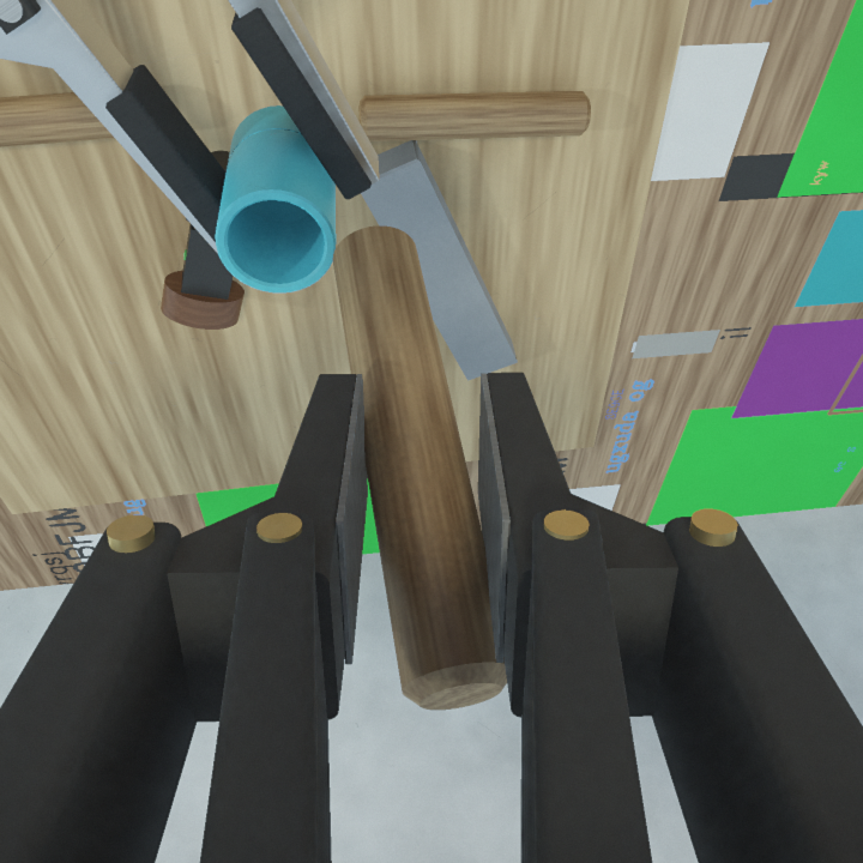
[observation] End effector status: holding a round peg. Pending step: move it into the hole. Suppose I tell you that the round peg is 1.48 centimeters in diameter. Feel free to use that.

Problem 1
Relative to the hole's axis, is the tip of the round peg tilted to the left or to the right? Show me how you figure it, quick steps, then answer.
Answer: Tip at [373, 248]
50 mm back along its center line: [422, 497]
If it were straight, that would be at [386, 449]
The difference has a component of 41.8 px to the right
At about 7.08 px/mm, that's 41.8 / 7.08 = 5.9 mm
Its tail end leans asin(5.9 / 50) = 7° that way, so its tip points to the left
Answer: Left

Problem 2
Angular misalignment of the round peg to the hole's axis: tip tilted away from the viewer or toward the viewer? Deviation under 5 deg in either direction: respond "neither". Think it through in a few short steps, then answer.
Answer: If it were straight, the round peg would be seen about 32° from end-on
It's seen about 46° from end-on
Its tail end leans 46 - 32 = 14° away from the viewer, so its tip points toward the viewer
Answer: Toward
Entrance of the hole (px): [276, 245]
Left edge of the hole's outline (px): [227, 243]
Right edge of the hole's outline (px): [324, 246]
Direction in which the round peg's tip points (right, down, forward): [-0.18, -0.84, 0.52]
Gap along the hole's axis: 2.0 mm
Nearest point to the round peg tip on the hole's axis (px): [275, 251]
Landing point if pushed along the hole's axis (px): [373, 242]
